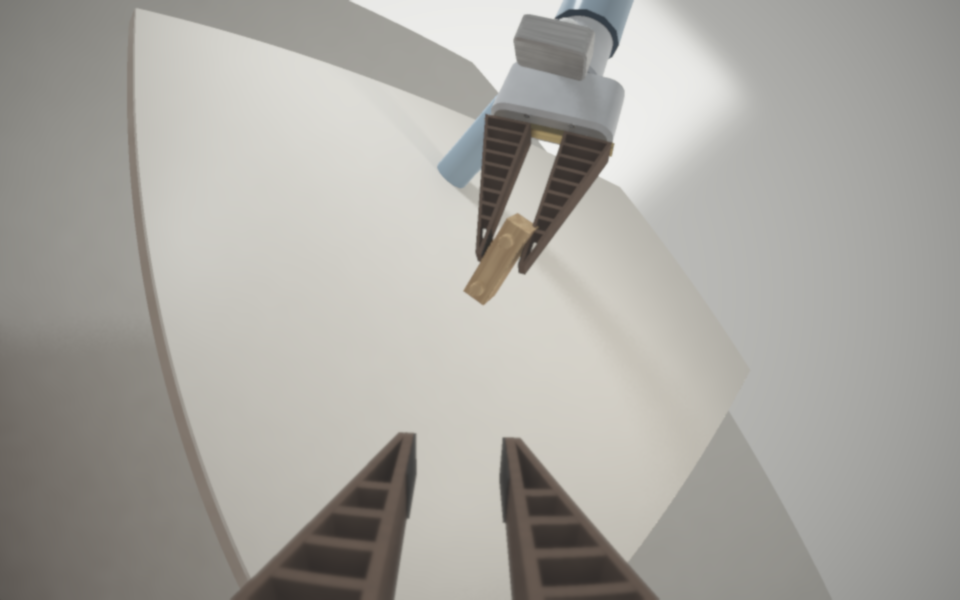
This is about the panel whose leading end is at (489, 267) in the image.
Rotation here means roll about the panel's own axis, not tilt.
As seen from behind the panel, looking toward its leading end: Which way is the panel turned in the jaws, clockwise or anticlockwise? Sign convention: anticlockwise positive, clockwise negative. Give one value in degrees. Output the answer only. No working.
19
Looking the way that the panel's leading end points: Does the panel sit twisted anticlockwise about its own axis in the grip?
yes
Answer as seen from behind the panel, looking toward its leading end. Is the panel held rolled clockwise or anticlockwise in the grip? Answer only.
anticlockwise
